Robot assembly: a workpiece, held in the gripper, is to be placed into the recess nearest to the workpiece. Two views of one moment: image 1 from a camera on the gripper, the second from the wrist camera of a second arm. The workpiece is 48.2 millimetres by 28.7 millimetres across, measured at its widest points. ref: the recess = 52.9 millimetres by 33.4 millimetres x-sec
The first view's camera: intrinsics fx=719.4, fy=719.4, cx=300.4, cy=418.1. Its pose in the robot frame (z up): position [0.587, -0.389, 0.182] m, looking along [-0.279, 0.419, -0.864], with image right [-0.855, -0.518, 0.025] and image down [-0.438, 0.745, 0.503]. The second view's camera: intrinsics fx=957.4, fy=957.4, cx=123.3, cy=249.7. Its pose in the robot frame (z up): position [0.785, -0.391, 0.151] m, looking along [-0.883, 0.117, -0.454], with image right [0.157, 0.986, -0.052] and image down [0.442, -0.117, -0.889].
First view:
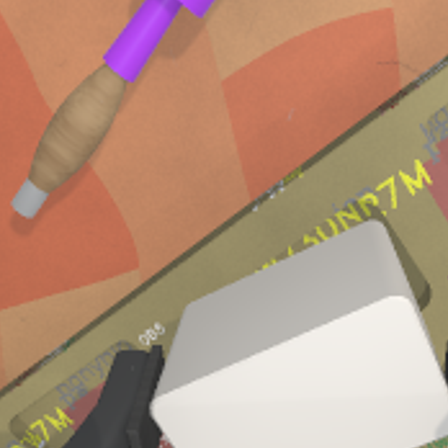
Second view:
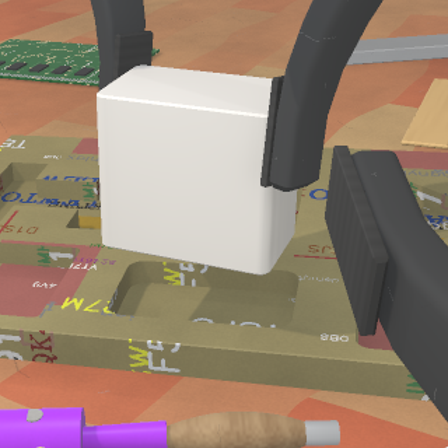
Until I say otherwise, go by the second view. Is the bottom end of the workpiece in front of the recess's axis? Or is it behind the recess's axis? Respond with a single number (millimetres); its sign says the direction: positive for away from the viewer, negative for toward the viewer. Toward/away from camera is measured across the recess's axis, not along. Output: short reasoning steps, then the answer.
The second view: leading end at (198, 238), recess at (204, 292)
The first view: leading end at (304, 318), recess at (316, 307)
Let g be the gap along the axis, d the offset away from the second view's camera, and s the offset to the right in the second view
s ≈ -1.6 mm
In the second view it looks 14.8 mm out along the axis: 0.87 g + 0.5 d = 14.8
In the first view it looks -2.9 mm across the axis (right is positive): 0.63 d - 0.78 s = -2.9
Solving: g = 20.8 mm, d = -6.6 mm
Answer: -6.6
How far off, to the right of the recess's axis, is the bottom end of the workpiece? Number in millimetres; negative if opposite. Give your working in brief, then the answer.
Leading end at (198, 238), recess at (204, 292)
Gap along the axis ≈ 20.8 mm
Pushed straight in, it lands at (199, 303)
Its miss has a component of 5.5 px to the left
Scale that way ≈ 3.44 px/mm
Offset = 5.5 / 3.44 = 1.6 mm
Answer: -1.6
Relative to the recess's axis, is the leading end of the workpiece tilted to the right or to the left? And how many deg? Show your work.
Leading end at (198, 238)
30 mm back along its center line: (199, 137)
If it were straight, that would be at (196, 137)
The difference has a component of 3.1 px to the right
At about 3.79 px/mm, that's 3.1 / 3.79 = 0.8 mm
Its rear end leans asin(0.8 / 30) = 2° that way, so its leading end points to the left
Answer: 2 degrees left
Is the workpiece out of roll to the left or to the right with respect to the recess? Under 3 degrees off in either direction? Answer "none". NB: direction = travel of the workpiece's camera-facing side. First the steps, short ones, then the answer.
Across its leading end, its midline runs from (121, 225) to (280, 253)
Matched to the recess, that would run from (116, 231) to (283, 246)
So it's rolled about 10° to the left
Answer: Left
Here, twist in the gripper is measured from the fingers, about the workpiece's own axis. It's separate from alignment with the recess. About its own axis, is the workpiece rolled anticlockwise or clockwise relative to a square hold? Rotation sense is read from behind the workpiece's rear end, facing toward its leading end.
Anticlockwise
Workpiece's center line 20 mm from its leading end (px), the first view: (304, 357)
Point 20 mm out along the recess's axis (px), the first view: (319, 339)
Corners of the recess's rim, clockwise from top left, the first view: (193, 315), (368, 190), (439, 299), (271, 407)
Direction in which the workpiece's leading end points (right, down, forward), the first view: [0.00, -0.52, 0.86]
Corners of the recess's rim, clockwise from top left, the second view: (131, 259), (300, 271), (290, 329), (103, 313)
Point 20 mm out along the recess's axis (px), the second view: (204, 231)
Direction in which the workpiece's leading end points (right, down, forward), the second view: [0.02, 0.89, 0.46]
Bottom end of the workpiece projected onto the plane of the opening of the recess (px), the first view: (302, 286)
